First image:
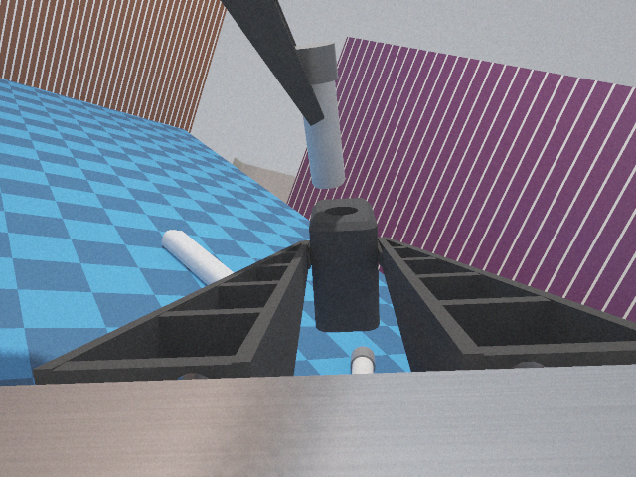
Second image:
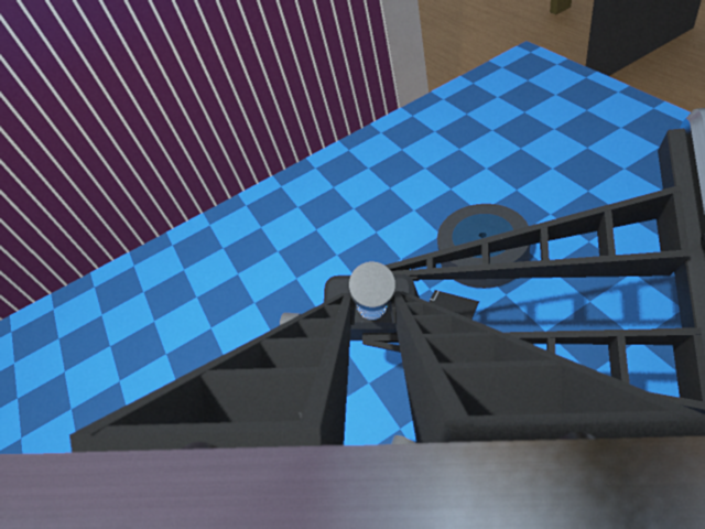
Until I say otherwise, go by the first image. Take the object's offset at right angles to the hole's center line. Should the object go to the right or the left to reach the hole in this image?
The right
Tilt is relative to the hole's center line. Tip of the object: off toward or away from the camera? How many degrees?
Away, 9.7°
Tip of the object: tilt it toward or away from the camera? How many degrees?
Toward, 9.7°
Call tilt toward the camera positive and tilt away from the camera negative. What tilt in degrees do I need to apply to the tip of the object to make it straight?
+9.7°
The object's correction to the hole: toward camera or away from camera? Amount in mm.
Away from camera, 1.6 mm.
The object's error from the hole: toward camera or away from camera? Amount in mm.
Toward camera, 1.6 mm.
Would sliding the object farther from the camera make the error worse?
No
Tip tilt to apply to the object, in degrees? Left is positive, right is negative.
+3.6°
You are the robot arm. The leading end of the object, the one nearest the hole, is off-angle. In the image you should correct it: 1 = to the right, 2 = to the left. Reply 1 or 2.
2
